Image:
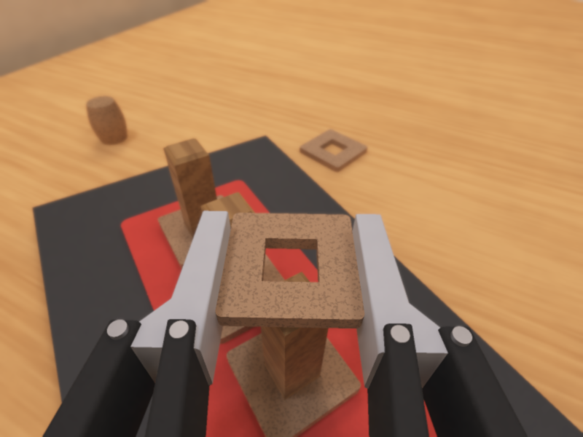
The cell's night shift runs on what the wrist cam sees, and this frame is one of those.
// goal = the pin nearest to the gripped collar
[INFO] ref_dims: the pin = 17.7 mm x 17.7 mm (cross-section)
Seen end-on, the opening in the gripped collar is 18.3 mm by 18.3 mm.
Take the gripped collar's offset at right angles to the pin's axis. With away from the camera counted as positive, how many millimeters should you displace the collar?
-10.6 mm
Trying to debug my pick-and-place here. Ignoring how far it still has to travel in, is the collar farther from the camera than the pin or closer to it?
Farther
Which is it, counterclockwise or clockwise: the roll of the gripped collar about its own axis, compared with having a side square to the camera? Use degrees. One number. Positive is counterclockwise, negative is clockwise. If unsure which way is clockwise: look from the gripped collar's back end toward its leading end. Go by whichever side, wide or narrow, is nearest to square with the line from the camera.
0
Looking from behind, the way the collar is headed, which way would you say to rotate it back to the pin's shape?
Counterclockwise.
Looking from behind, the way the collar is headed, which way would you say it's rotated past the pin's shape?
Clockwise.
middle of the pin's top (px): (294, 298)
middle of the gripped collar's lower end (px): (290, 269)
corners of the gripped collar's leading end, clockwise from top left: (235, 222), (347, 225), (362, 329), (216, 326)
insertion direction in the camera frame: [-0.01, 0.71, 0.70]
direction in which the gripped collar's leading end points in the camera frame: [-0.01, 0.71, 0.70]
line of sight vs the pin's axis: 33°
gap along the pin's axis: 1.3 mm
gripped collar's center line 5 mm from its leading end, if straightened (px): (290, 260)
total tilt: 0°
